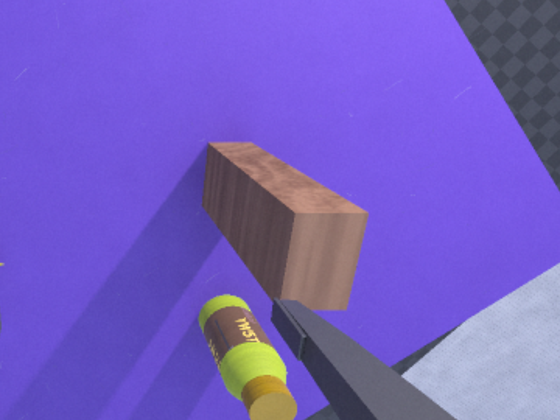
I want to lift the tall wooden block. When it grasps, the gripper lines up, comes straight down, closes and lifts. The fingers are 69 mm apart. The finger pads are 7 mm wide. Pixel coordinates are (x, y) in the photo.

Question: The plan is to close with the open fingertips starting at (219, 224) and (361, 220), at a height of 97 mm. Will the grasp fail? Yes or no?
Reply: No
